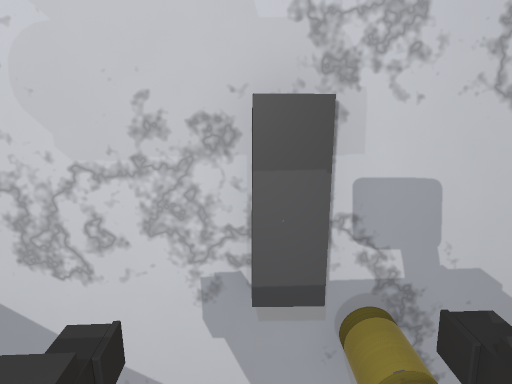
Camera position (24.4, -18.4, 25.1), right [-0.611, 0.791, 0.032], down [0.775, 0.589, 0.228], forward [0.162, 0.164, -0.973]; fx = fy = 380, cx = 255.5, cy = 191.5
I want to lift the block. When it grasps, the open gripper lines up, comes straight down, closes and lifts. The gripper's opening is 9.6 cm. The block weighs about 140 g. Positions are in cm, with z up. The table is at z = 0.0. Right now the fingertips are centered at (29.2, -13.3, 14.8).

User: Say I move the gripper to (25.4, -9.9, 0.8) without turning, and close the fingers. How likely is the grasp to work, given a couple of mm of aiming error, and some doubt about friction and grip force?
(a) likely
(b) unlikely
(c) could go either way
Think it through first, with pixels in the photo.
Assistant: Open fingertips: (265, 197) and (409, 193)
Their height above the table: 0.8 cm
Way in: a finger hits the block at (263, 192).
Answer: b

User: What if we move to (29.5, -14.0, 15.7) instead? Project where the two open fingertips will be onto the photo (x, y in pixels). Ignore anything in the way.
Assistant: (84, 354) and (427, 342)

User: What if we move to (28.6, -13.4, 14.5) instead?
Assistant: (135, 317) and (443, 307)

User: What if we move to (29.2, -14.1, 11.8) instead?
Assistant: (130, 281) and (383, 273)
